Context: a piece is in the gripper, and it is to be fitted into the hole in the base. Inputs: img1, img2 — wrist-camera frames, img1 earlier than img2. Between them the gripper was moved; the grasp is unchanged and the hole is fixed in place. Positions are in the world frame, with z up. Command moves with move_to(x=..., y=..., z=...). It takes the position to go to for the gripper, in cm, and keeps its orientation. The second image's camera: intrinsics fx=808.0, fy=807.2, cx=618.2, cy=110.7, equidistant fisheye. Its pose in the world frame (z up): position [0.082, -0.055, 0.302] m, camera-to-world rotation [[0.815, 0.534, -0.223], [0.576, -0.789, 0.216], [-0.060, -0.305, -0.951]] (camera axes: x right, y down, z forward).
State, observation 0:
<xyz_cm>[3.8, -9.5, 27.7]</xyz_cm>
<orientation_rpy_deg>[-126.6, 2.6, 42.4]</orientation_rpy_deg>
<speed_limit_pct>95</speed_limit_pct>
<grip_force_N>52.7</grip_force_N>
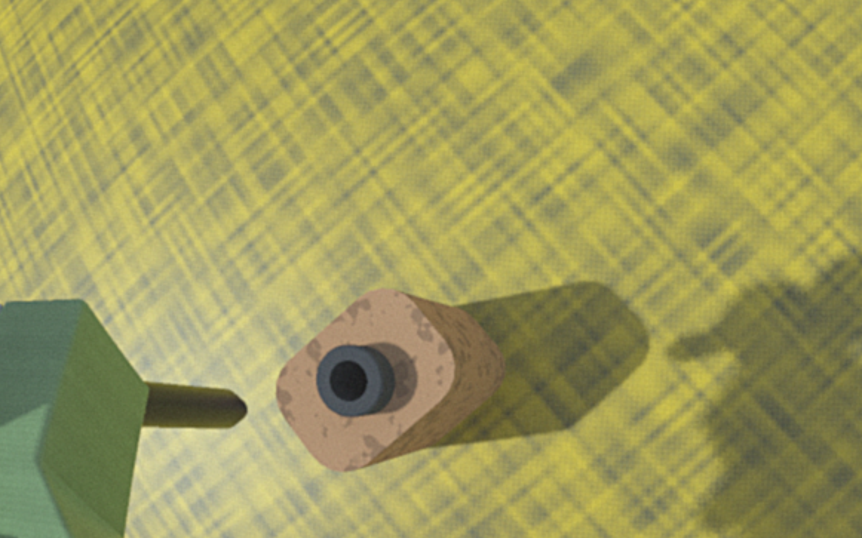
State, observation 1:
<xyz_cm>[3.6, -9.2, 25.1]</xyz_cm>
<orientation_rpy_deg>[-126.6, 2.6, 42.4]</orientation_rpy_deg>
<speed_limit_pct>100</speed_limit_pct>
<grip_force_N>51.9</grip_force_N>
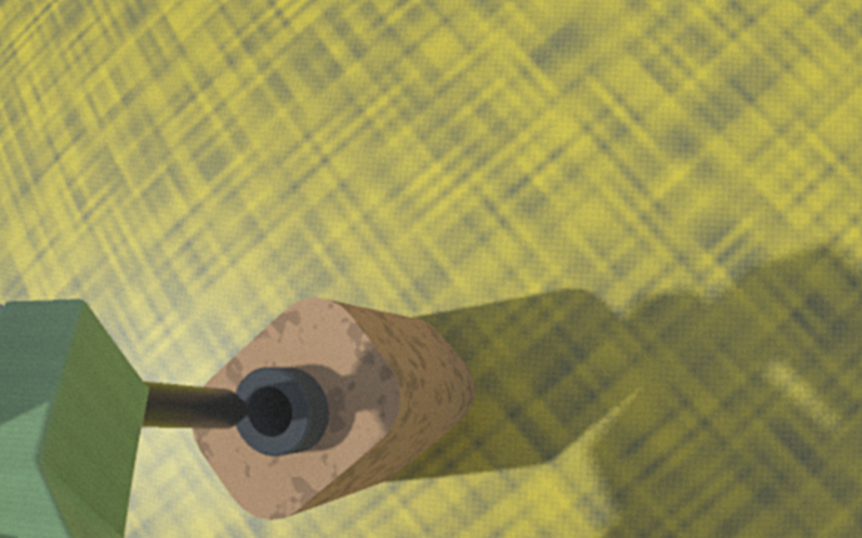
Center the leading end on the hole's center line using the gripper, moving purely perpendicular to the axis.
move_to(x=3.9, y=-9.0, z=25.1)
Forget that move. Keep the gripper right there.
move_to(x=3.6, y=-9.2, z=25.1)
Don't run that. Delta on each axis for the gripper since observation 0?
[-0.2, 0.3, -2.6]
